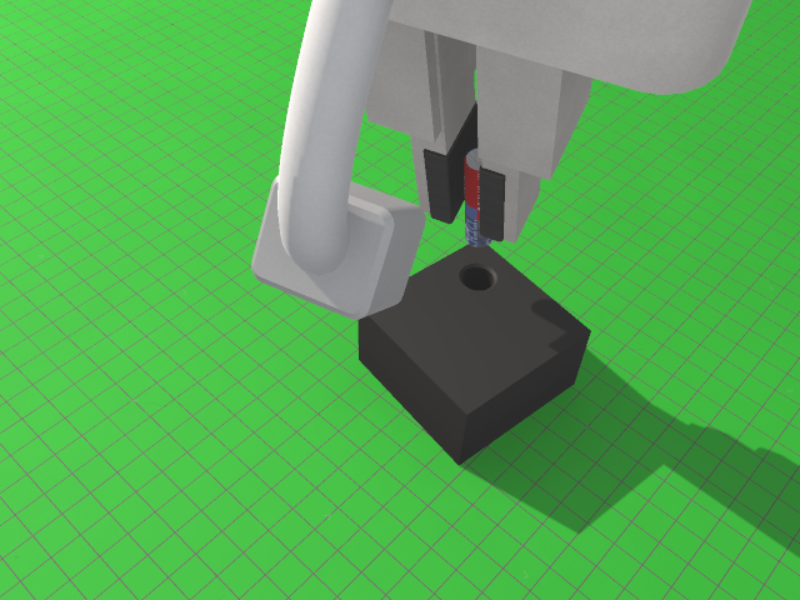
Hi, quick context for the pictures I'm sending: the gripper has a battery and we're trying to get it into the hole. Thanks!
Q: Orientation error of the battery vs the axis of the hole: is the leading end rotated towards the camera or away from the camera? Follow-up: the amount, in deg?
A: away, 12°

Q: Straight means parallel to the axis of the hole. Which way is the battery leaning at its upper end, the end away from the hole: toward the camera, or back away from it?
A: Toward the camera
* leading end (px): (479, 236)
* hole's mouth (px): (478, 276)
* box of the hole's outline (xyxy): [461, 265, 494, 288]
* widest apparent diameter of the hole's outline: 33 px
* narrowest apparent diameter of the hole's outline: 23 px
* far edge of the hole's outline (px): (479, 265)
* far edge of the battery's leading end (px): (480, 225)
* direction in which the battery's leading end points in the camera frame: [0.07, 0.51, 0.86]
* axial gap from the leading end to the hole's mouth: 21.2 mm
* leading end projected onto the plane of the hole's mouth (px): (473, 275)
